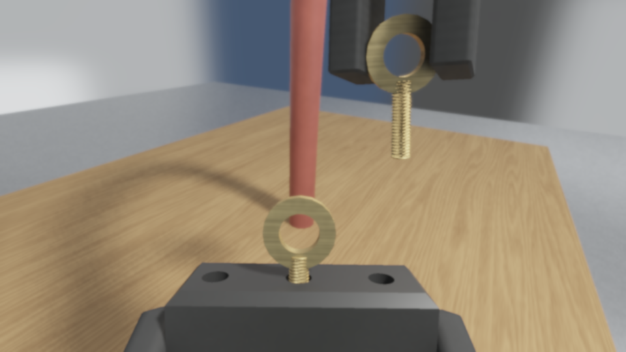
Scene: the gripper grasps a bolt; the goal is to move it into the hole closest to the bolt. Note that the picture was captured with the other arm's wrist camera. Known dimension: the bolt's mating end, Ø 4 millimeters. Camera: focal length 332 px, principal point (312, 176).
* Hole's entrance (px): (381, 278)
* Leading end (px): (400, 157)
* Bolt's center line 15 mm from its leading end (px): (401, 82)
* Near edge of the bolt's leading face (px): (400, 159)
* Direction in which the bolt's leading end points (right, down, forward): [0.06, 0.95, 0.31]
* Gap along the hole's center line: 24 mm
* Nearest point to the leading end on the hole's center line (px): (387, 158)
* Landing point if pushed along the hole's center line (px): (394, 267)
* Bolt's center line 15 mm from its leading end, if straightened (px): (404, 83)
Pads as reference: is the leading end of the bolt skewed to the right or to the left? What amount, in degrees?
Left, 1°
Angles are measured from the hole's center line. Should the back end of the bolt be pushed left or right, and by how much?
Right, 2°
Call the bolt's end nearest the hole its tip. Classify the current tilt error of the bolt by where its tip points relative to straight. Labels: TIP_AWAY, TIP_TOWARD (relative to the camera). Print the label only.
TIP_AWAY
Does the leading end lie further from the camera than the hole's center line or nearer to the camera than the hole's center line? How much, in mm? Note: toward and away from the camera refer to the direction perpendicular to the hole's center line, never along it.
Further, 7 mm
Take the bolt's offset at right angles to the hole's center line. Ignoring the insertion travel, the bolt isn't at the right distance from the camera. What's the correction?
Bring it closer to the camera.
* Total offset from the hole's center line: 7 mm
